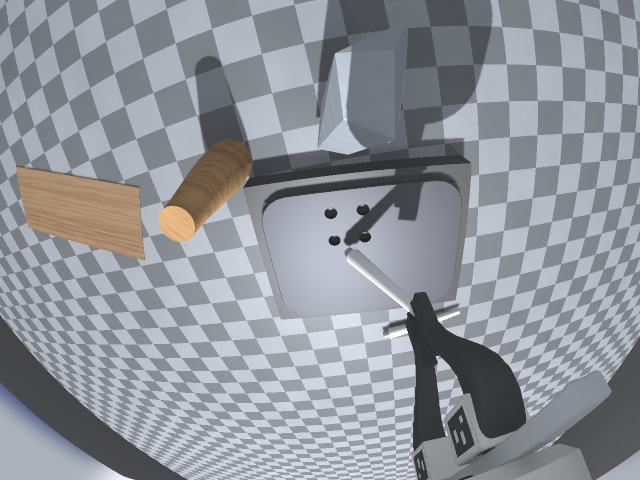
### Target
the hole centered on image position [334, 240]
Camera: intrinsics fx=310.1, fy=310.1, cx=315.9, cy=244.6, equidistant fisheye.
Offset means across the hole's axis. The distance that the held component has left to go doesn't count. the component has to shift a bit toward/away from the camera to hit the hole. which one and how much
toward, 5 mm
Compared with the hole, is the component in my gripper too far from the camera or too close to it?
It's too far from the camera.
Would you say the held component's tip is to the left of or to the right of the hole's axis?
Right
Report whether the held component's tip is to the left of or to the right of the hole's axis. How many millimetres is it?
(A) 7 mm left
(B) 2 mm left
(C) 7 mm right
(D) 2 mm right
C
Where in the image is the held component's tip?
[348, 251]
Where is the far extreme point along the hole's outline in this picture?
[335, 245]
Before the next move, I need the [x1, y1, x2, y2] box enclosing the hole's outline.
[328, 235, 340, 245]
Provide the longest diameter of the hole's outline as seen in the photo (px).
12 px
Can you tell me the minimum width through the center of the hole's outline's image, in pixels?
10 px
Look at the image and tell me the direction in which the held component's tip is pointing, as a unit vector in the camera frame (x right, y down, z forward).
[-0.47, -0.45, 0.76]
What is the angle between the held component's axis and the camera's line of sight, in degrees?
46°
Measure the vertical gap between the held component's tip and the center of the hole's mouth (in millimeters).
5 mm
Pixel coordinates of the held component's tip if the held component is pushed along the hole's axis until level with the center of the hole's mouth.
[347, 246]
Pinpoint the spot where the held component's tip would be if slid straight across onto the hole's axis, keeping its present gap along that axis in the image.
[334, 245]
